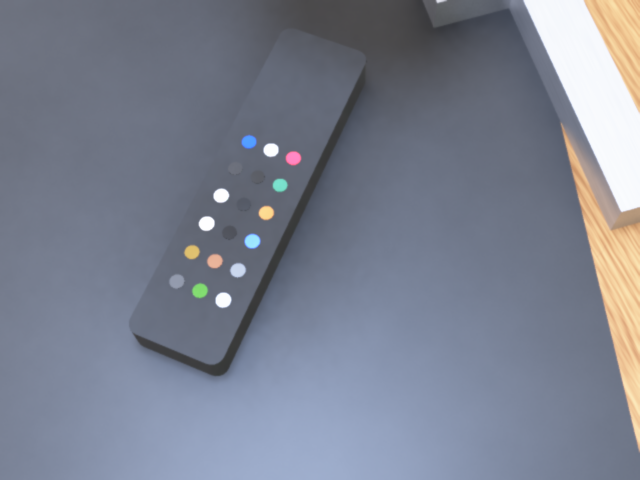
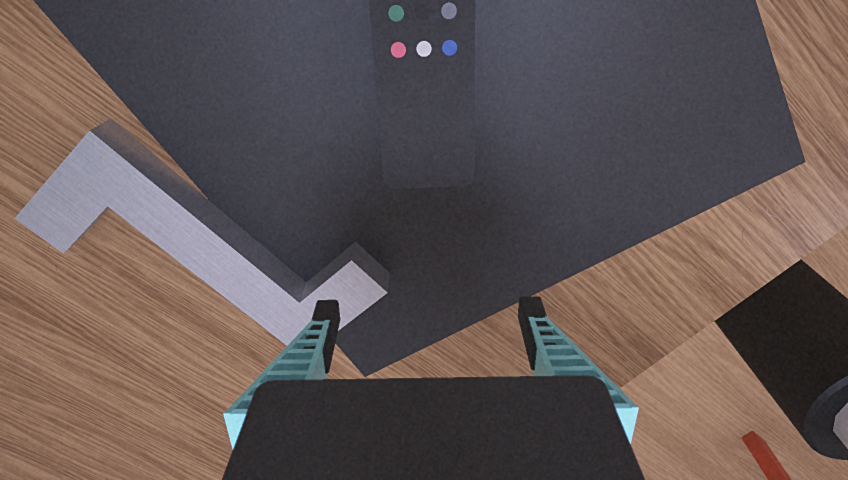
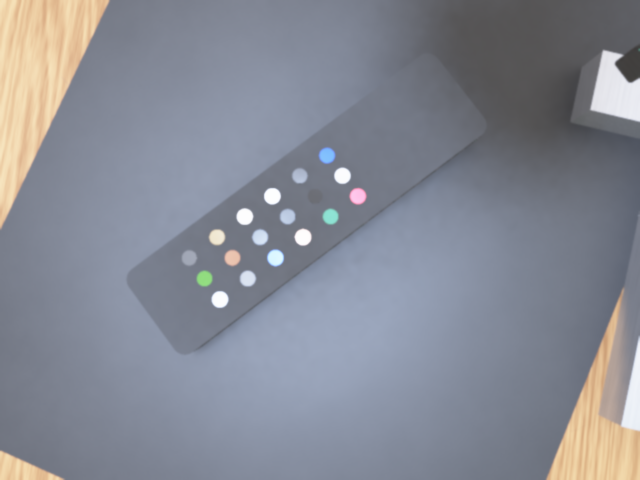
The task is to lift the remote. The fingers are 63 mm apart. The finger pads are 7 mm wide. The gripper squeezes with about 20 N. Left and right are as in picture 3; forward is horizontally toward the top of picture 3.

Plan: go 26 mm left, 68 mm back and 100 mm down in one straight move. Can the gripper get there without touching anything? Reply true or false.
true
